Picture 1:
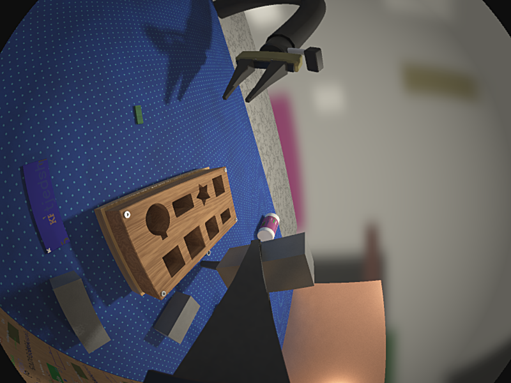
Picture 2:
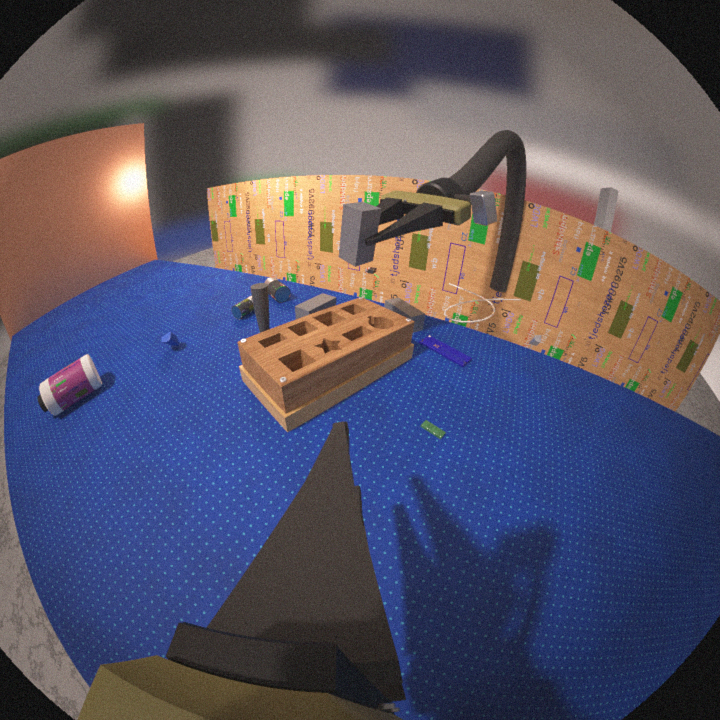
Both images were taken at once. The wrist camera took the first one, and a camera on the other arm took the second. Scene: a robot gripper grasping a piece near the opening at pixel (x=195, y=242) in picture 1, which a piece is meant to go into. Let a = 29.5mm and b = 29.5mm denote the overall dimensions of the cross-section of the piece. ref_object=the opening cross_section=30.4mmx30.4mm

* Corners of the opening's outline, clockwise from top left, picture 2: [312, 317], [331, 310], [347, 318], [328, 326]
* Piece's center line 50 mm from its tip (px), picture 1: [287, 262]
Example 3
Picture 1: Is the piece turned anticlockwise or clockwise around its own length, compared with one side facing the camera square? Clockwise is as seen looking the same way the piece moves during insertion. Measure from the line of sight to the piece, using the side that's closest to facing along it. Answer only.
Anticlockwise
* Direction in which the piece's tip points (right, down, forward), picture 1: [-0.91, 0.27, 0.30]
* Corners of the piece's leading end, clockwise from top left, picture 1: [229, 248], [242, 273], [231, 295], [215, 268]
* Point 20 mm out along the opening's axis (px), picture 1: [209, 243]
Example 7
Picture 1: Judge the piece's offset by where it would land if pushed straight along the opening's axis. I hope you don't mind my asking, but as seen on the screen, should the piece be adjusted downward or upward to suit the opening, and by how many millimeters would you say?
Upward, 25 mm
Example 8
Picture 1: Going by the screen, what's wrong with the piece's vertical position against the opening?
It's low
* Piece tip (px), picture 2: [355, 259]
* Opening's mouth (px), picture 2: [329, 317]
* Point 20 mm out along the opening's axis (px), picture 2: [329, 302]
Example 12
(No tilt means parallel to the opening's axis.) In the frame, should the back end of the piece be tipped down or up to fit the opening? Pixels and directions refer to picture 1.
down
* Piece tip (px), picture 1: [230, 271]
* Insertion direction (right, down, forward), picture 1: [-0.94, 0.06, 0.34]
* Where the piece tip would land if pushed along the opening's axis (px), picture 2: [353, 308]
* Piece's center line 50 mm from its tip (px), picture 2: [360, 220]
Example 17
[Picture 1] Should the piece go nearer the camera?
No
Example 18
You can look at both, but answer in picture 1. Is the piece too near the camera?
Yes
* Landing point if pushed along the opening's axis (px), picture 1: [174, 262]
